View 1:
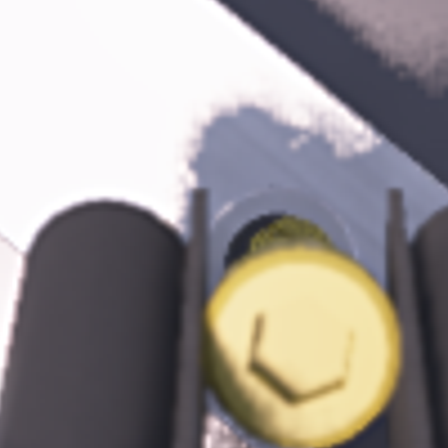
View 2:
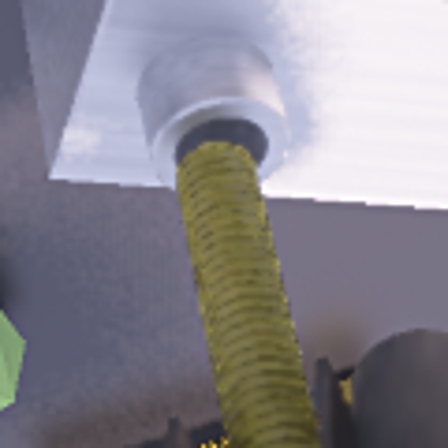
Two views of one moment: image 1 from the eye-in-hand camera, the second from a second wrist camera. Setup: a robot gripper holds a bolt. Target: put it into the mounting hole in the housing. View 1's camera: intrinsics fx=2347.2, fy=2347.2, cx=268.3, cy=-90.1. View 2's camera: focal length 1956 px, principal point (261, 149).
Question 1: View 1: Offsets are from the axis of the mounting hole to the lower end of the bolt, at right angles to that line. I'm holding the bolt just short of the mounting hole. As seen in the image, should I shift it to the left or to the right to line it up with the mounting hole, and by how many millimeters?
To the left, 1.2 mm
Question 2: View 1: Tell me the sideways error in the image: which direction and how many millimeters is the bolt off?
Right, 1.2 mm
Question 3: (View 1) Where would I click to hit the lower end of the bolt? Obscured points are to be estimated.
(292, 264)
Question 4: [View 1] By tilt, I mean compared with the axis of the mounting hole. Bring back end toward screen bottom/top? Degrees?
Toward screen top, 4°
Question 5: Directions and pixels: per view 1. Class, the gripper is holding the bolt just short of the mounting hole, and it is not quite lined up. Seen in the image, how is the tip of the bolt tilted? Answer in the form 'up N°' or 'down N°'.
up 4°
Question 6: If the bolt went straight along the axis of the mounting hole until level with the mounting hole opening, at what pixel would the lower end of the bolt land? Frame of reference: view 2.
(211, 158)
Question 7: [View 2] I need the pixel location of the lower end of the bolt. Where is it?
(214, 170)
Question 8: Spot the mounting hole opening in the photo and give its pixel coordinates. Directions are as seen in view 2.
(221, 151)
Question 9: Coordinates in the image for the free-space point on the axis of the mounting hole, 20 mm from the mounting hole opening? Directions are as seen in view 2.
(261, 309)
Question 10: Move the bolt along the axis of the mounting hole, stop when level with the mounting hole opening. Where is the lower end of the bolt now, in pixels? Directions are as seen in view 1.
(292, 263)
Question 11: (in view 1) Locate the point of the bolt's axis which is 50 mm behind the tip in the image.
(299, 345)
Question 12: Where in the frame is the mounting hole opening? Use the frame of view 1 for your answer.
(278, 268)
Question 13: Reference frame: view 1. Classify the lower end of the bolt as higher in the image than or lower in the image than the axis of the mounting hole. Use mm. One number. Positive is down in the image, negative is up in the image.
-0.4
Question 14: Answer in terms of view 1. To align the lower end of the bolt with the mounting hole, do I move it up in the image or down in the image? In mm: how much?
down, 0.4 mm
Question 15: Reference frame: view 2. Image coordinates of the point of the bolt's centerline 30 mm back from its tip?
(266, 406)
